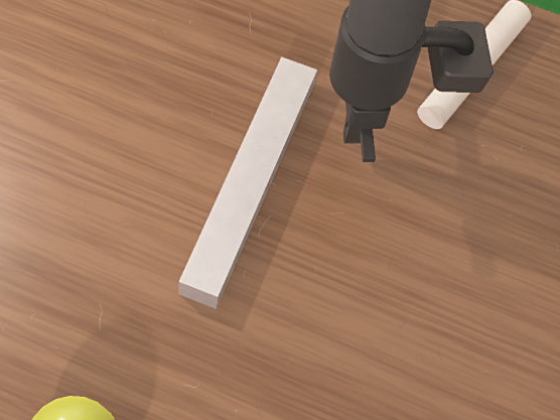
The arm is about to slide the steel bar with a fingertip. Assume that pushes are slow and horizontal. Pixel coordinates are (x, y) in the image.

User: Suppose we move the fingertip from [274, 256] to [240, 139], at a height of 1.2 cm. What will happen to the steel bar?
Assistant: It slides along with almost no turn.
